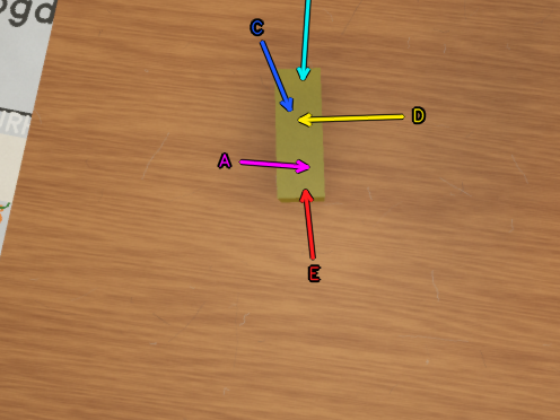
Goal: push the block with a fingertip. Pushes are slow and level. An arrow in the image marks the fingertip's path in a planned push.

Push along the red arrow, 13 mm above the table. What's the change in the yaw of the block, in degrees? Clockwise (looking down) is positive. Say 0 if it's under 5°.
0
